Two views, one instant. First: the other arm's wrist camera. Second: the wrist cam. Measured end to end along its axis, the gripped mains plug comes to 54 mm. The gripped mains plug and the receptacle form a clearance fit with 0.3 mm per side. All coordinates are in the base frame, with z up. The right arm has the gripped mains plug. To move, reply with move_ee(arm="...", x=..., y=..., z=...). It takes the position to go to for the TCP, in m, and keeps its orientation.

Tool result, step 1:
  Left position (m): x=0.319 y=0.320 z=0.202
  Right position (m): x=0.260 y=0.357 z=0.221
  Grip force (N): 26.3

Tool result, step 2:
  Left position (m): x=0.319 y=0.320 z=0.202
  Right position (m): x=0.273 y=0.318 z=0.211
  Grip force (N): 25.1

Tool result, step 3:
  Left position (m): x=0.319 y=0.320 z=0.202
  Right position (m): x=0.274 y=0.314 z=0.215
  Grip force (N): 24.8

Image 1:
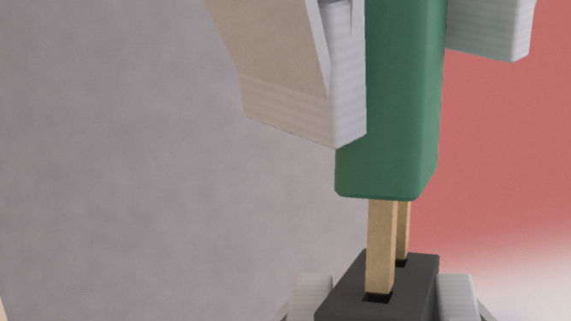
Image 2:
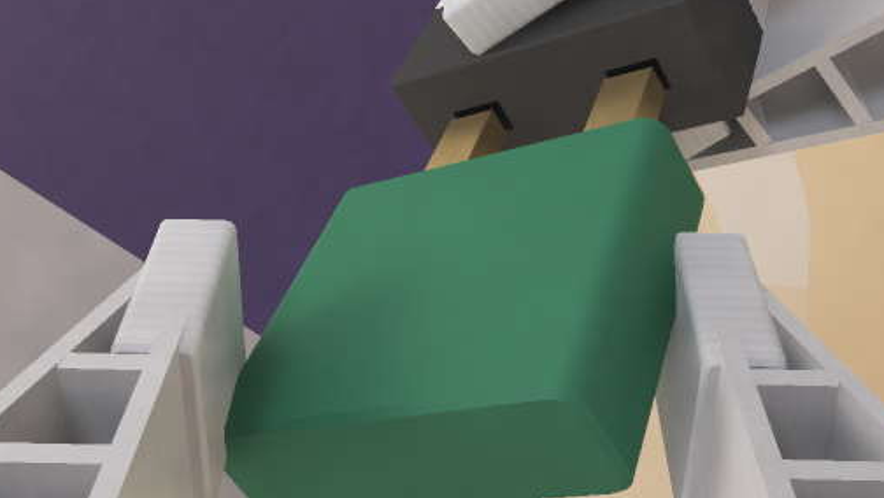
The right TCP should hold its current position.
move_ee(arm="right", x=0.274, y=0.314, z=0.215)
